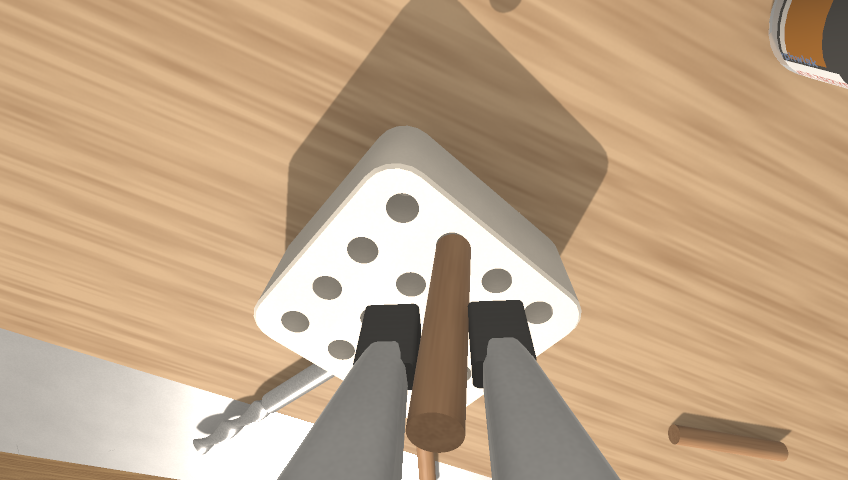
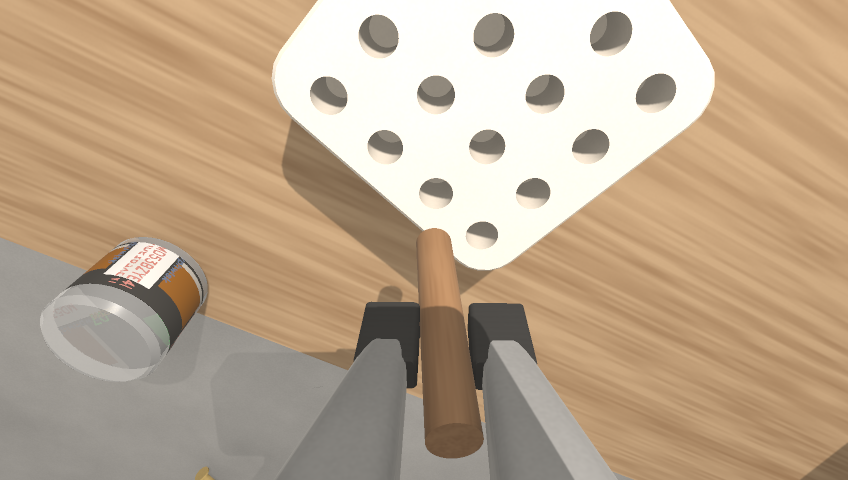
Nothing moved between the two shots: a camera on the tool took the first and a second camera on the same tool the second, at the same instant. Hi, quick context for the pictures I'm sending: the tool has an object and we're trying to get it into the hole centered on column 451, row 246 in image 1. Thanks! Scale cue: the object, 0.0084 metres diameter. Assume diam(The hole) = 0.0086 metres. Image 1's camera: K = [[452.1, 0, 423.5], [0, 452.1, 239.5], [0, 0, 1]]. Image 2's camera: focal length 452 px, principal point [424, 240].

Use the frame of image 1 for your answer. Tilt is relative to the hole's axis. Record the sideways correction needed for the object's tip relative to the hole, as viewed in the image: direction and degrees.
Left, 4°

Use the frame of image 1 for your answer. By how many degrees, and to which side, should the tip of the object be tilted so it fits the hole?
4° to the left

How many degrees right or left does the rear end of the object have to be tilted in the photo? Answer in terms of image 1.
4° right.

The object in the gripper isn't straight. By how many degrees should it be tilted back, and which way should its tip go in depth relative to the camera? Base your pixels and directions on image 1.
2°, tip toward the camera

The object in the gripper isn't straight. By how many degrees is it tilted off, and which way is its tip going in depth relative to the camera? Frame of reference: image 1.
2°, tip away from the camera

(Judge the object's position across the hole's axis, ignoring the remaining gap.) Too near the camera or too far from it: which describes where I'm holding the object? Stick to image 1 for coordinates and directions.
Too near the camera.

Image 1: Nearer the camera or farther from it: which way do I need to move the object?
Farther from it.

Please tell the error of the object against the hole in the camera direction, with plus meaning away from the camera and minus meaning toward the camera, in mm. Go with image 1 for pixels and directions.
-6.9 mm
